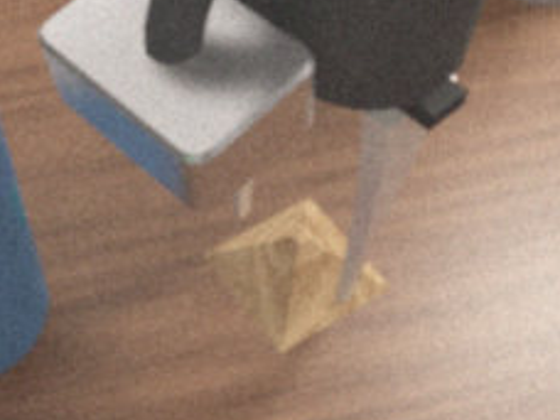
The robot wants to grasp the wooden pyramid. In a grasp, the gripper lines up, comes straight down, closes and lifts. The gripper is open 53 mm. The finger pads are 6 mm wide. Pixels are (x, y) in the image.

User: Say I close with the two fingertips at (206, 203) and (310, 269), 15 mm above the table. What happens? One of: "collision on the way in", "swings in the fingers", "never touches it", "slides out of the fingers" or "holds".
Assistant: collision on the way in
